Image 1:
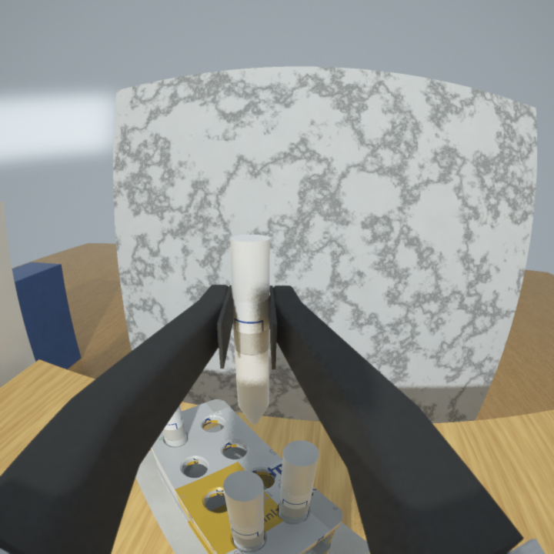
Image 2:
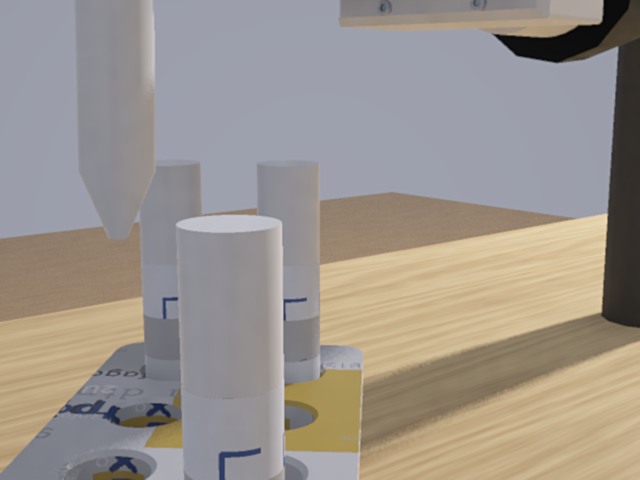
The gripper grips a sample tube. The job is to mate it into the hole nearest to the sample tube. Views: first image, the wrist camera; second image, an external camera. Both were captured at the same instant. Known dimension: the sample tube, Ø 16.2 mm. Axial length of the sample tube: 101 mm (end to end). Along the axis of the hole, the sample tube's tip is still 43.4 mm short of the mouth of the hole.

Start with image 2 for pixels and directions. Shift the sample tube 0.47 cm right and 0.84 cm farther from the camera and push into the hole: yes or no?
Yes. It's already straight, so go ahead.
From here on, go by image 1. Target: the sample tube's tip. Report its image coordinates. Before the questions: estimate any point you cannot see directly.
(254, 421)
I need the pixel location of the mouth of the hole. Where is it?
(261, 478)
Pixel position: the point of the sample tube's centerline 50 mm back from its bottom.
(251, 347)
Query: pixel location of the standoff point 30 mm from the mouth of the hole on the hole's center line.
(260, 448)
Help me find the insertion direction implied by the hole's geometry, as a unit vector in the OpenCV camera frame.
[-0.03, 0.96, 0.29]
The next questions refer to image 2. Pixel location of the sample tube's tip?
(118, 237)
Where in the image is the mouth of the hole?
(146, 411)
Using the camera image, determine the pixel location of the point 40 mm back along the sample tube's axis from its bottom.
(115, 48)
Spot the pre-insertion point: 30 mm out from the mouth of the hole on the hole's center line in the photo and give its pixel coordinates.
(142, 287)
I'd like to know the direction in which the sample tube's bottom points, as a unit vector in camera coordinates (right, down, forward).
[-0.02, 0.99, 0.17]
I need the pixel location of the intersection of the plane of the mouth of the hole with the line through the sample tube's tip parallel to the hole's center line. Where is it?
(126, 427)
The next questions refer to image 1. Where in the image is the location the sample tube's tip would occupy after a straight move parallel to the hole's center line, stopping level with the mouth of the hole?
(255, 467)
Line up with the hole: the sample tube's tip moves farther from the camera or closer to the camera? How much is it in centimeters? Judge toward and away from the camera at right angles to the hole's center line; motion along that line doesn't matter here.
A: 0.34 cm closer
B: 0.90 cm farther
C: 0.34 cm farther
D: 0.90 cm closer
D
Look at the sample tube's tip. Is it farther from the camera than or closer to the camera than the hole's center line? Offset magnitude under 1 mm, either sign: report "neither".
farther
